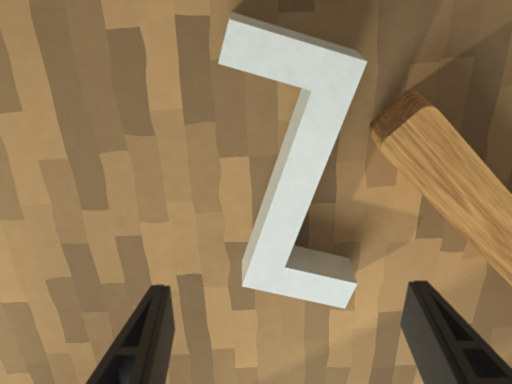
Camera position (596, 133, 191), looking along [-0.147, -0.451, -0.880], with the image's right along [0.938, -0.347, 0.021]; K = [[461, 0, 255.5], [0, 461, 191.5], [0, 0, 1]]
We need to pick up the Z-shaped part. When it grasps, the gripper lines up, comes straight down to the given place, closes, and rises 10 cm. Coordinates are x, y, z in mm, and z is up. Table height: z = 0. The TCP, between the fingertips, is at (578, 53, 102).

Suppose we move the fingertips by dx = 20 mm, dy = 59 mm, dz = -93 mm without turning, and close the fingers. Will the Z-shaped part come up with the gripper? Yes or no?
No

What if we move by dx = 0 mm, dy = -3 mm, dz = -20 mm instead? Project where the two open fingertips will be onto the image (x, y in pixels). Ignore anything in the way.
(187, 267) and (385, 264)

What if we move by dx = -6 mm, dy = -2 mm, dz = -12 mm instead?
(161, 288) and (370, 284)

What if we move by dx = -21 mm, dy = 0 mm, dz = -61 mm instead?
(145, 209) and (301, 207)

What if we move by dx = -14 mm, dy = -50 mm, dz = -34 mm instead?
(208, 350) and (366, 347)

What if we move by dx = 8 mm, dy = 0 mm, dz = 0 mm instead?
(203, 298) and (435, 294)

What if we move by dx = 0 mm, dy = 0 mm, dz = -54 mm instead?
(193, 202) and (358, 200)

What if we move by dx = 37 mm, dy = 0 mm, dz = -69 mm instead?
(289, 151) and (446, 150)
